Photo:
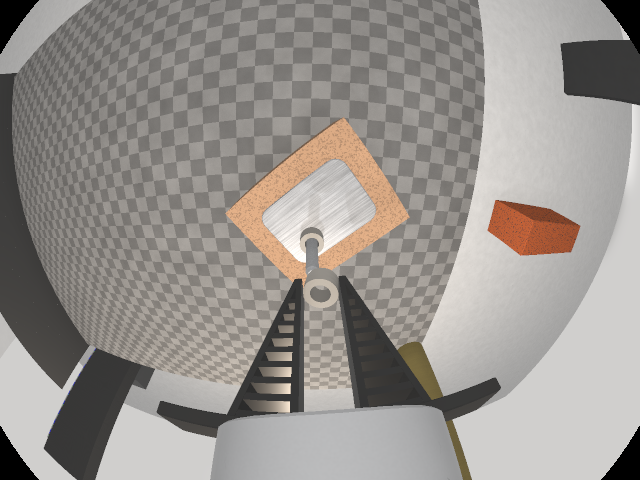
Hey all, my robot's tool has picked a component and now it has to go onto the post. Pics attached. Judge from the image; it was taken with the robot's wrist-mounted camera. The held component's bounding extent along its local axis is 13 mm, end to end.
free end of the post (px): (312, 273)
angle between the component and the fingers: 11 deg
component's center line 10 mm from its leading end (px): (320, 291)
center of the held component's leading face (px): (322, 281)
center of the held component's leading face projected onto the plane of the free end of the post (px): (321, 269)
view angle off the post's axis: 35 deg
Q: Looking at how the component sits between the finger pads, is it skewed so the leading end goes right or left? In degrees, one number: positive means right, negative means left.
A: 8
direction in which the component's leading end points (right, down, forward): [0.11, -0.37, 0.92]
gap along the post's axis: 14.2 mm
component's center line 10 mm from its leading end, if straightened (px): (323, 292)
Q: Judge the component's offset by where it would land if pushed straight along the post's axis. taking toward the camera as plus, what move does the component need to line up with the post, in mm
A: -3.2 mm
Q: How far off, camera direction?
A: 3.2 mm too close to the camera.
